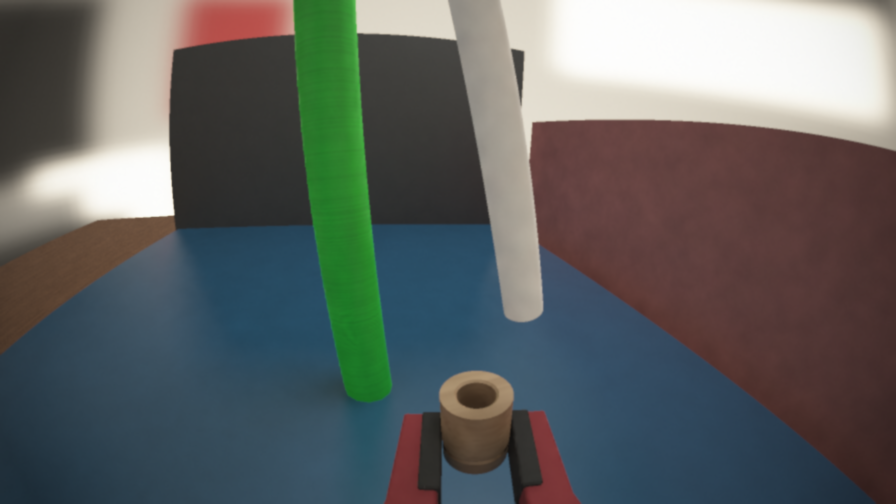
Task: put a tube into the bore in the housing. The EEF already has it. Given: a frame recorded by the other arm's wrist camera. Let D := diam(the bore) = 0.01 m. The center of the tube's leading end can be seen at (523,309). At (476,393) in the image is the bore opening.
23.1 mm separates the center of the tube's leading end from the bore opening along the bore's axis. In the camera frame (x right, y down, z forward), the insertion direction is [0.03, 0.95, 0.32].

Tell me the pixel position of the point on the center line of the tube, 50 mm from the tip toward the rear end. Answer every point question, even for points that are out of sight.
(488,66)

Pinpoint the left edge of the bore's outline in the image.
(456,392)

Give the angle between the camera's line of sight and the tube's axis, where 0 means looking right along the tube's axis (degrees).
53 degrees

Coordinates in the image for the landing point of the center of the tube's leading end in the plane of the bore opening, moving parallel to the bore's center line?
(516,388)

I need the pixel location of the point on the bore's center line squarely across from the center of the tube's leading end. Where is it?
(477,313)

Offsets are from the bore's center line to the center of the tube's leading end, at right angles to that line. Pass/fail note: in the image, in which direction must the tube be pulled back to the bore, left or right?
Left

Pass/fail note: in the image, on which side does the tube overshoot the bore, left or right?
Right

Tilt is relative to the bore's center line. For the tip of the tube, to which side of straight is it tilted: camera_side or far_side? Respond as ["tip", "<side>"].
["tip", "far_side"]

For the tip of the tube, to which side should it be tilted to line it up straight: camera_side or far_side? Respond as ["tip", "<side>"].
["tip", "camera_side"]

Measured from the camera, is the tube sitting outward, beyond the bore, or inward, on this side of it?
Outward

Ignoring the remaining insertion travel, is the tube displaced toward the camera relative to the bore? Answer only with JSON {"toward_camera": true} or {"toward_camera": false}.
{"toward_camera": false}

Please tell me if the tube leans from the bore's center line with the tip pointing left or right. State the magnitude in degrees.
right, 8 degrees

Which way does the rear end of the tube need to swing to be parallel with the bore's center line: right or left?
right
